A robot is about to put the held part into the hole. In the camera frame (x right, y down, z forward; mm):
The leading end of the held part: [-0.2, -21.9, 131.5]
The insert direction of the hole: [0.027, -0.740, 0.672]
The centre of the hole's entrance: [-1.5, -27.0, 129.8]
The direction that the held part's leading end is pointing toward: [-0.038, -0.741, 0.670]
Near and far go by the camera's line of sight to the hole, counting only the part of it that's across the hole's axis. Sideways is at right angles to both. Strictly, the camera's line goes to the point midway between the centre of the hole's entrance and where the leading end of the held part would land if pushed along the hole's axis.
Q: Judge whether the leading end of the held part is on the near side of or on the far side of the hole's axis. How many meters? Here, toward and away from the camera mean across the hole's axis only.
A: far side, 0.0046 m
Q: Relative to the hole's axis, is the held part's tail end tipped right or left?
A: right
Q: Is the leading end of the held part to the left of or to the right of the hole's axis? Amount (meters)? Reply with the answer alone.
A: right, 0.0016 m
